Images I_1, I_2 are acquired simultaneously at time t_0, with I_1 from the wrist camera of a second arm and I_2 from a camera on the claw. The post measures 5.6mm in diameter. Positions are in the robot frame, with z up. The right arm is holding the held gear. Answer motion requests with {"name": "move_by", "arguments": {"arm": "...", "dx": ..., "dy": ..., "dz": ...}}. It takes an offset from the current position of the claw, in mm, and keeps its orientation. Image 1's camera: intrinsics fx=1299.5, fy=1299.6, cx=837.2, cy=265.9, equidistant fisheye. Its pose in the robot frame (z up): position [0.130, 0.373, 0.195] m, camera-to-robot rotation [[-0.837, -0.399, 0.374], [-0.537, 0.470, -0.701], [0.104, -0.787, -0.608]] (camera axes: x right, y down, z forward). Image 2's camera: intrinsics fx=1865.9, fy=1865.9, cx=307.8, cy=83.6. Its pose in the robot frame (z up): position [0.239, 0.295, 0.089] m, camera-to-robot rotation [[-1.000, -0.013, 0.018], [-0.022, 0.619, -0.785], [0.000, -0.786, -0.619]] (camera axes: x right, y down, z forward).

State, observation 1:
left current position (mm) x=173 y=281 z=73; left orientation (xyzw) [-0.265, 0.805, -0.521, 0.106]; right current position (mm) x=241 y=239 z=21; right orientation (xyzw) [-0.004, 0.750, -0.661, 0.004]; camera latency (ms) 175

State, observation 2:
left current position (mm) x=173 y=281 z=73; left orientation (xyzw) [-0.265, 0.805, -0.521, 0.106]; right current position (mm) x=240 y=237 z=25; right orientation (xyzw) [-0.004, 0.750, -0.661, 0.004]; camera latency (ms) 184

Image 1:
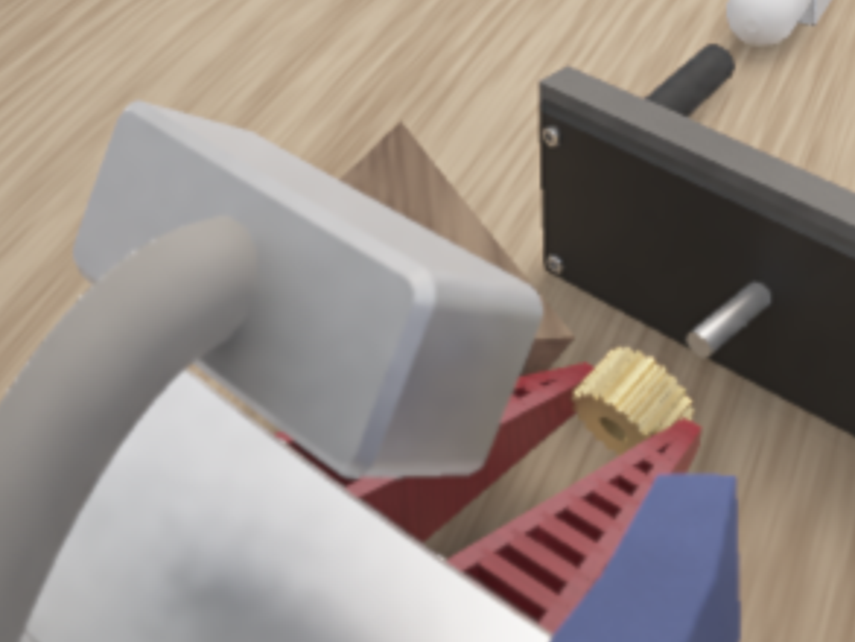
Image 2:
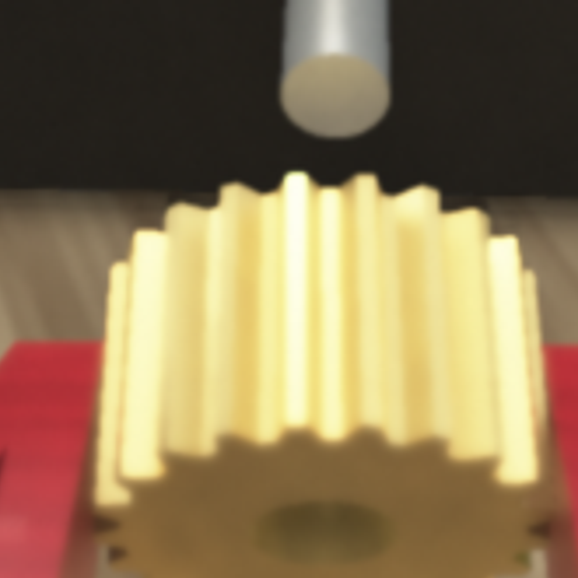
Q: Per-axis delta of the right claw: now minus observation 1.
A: x=-1 y=-2 z=4

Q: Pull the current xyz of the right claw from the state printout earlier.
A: x=240 y=237 z=25
